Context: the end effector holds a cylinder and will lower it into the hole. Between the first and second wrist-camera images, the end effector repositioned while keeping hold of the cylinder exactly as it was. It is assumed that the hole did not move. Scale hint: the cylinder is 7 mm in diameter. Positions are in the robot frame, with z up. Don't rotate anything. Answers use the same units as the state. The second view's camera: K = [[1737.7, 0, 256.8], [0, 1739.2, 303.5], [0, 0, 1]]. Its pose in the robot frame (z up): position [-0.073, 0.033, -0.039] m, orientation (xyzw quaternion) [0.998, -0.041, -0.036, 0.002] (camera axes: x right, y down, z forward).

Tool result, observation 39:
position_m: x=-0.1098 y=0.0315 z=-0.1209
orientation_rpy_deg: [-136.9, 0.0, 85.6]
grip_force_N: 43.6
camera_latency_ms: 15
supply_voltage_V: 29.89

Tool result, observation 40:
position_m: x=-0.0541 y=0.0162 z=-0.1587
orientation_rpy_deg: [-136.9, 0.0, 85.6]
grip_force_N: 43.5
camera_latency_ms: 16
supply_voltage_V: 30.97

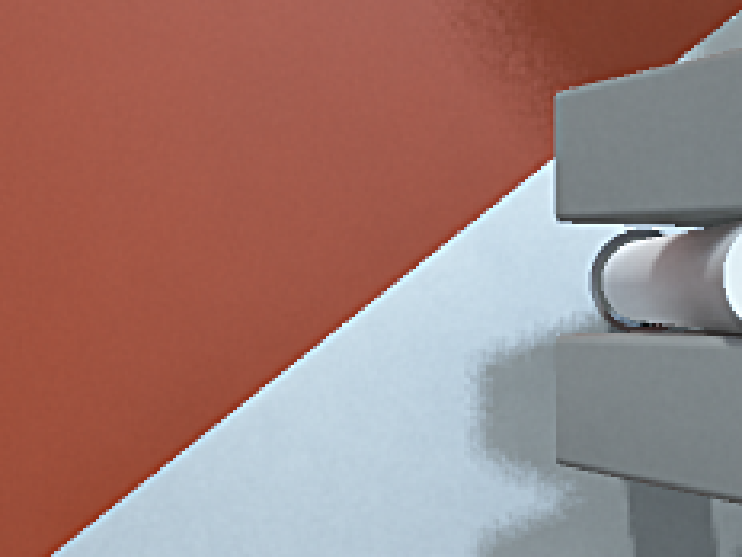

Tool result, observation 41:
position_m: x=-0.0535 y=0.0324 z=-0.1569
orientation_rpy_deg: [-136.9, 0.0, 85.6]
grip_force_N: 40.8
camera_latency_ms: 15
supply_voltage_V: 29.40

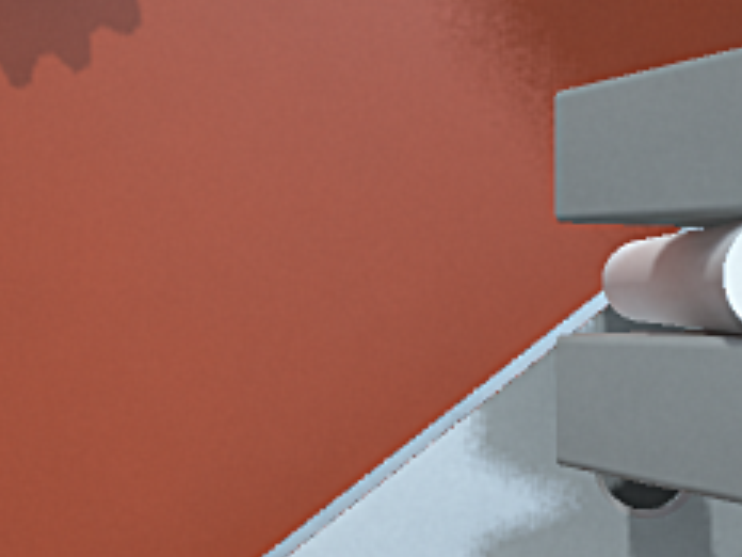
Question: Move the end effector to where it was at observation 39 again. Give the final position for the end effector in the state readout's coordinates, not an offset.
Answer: x=-0.1098 y=0.0315 z=-0.1209
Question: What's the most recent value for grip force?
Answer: 40.8 N
